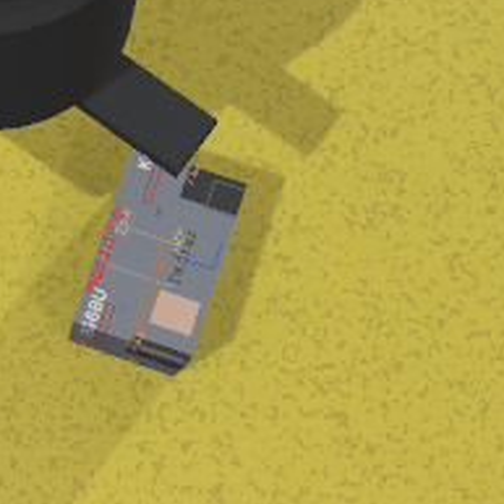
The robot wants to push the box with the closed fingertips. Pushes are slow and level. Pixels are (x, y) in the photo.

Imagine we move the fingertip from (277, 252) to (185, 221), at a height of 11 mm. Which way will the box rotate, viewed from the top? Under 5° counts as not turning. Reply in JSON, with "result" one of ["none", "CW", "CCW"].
{"result": "CCW"}

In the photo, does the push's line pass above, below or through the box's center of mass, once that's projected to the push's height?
Above it

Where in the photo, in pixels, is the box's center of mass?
(153, 265)
